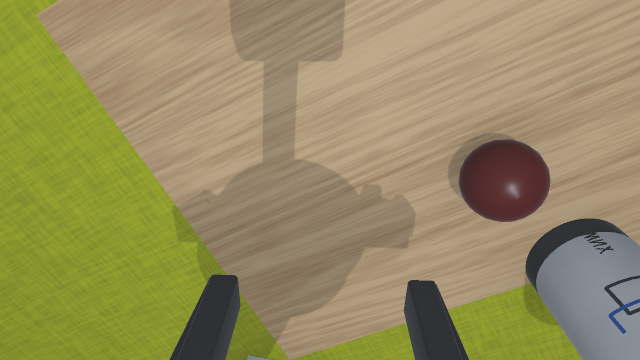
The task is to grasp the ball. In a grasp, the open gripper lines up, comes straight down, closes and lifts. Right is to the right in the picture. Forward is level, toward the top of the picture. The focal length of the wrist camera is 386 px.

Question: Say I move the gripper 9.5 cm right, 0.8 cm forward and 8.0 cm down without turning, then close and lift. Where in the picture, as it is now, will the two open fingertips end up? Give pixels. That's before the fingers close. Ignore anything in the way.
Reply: (451, 174) and (562, 177)

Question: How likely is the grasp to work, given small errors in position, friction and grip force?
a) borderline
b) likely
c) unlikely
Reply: b

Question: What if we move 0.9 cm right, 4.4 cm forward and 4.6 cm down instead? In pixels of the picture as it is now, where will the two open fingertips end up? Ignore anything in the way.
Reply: (276, 130) and (419, 133)

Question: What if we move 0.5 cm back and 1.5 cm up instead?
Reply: (231, 337) and (412, 342)
